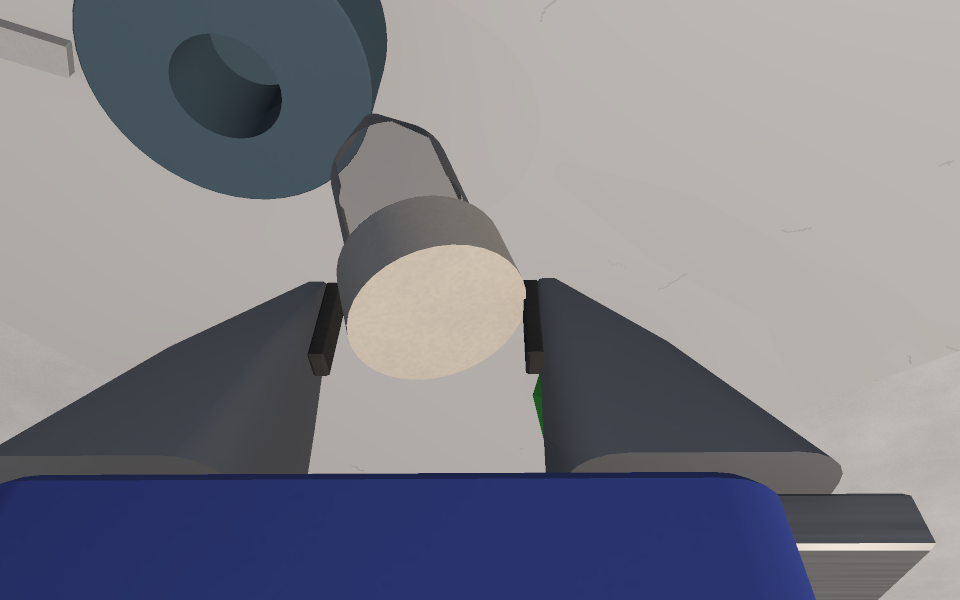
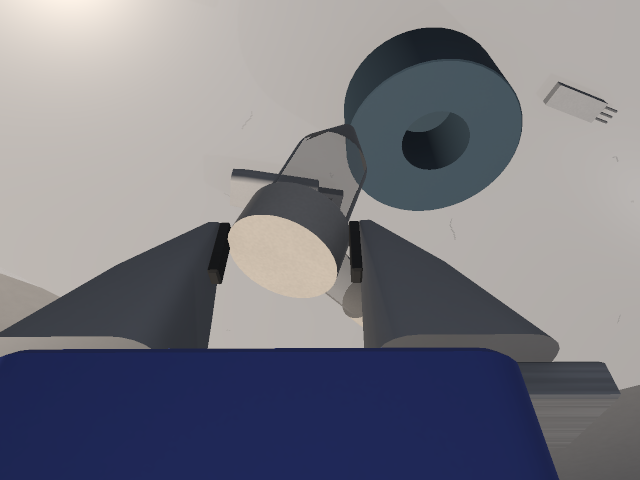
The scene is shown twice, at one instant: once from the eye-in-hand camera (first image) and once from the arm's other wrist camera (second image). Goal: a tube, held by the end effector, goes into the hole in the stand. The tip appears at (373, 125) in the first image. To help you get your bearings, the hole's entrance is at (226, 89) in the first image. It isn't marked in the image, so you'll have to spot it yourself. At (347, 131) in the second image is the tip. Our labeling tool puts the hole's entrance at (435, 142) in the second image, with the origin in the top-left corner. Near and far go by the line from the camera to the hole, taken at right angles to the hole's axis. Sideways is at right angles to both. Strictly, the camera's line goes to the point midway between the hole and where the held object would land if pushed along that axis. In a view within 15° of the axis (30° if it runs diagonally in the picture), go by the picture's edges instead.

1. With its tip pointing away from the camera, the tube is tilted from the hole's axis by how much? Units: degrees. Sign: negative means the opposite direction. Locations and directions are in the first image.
9

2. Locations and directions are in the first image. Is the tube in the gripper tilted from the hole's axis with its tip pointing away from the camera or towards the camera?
Away

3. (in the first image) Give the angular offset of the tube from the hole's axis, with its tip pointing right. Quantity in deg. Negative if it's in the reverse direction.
-14

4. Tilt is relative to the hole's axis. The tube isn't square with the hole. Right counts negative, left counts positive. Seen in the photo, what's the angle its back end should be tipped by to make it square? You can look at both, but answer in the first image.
14°

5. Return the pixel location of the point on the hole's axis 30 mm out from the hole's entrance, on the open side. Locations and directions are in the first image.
(177, 164)

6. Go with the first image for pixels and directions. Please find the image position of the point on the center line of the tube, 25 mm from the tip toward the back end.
(394, 188)

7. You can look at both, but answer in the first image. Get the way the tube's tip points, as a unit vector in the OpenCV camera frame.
[-0.28, -0.67, 0.69]

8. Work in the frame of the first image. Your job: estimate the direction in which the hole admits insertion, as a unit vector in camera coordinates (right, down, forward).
[0.01, -0.70, 0.71]

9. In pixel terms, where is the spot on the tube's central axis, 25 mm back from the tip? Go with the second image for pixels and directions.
(325, 173)

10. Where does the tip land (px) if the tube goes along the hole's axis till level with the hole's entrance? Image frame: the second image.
(346, 125)

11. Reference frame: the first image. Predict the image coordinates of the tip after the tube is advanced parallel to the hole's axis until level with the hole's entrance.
(375, 116)

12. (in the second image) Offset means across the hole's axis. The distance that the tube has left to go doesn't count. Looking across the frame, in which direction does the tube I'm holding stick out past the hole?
To the left.

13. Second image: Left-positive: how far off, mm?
28.4 mm

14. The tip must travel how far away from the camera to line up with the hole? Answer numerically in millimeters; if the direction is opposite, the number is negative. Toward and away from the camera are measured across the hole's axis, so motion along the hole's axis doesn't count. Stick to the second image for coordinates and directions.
15.3
